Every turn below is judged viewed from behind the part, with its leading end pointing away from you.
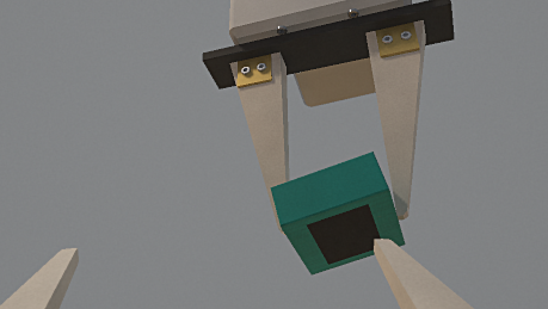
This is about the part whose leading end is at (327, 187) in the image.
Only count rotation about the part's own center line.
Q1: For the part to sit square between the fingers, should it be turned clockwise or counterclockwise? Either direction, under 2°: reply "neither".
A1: counterclockwise

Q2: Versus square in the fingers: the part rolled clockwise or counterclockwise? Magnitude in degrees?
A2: 12° clockwise
